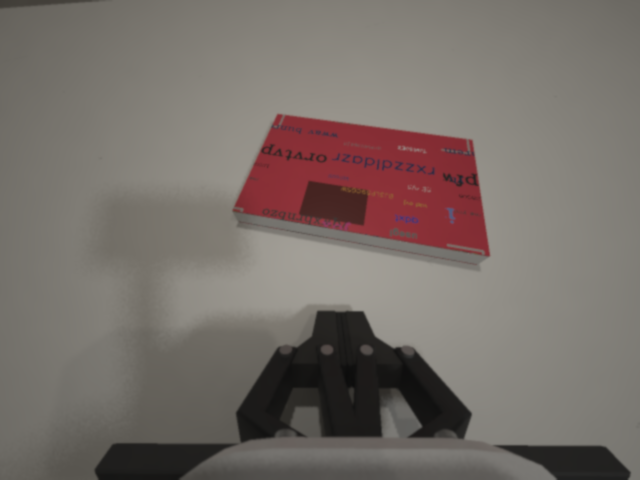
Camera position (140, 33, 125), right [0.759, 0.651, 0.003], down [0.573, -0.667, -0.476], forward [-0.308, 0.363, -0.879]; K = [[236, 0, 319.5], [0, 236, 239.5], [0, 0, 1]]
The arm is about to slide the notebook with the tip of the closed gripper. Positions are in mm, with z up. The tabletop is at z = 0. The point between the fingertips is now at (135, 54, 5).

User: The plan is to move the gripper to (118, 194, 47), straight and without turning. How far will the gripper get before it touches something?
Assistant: All the way

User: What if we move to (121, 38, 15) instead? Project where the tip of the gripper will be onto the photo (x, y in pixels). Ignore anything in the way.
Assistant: (295, 325)

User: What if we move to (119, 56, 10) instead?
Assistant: (317, 295)
